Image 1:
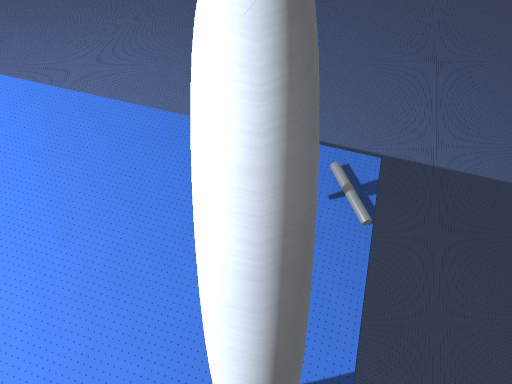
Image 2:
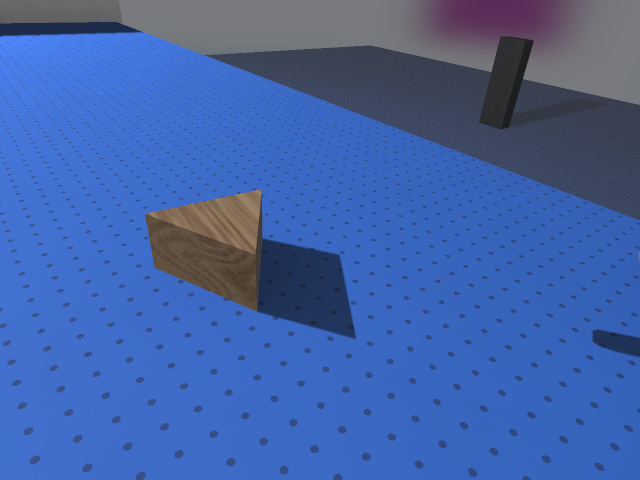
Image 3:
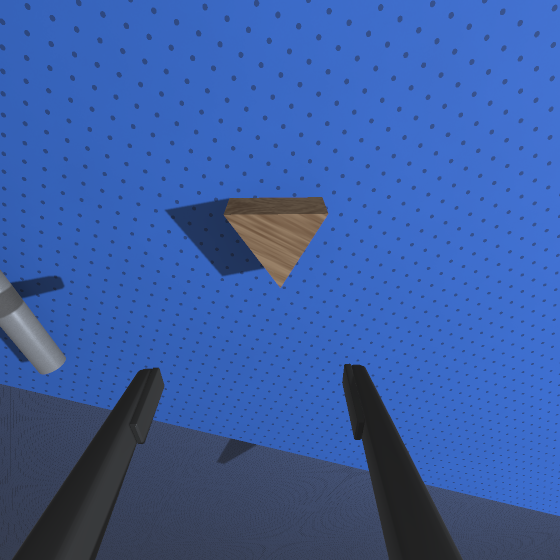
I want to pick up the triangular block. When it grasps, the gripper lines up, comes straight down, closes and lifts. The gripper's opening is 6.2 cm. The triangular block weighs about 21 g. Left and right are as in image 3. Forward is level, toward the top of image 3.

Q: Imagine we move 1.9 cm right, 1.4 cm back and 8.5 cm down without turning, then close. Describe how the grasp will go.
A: The fingers miss it, and close on air.

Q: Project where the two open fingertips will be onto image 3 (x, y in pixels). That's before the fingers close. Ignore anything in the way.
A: (242, 278) and (348, 276)
